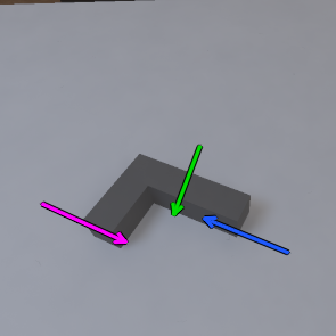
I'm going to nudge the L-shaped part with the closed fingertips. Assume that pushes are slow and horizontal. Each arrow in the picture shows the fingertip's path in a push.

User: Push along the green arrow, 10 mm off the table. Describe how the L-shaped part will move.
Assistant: It slides, and turns clockwise by about 30° (seen from above).
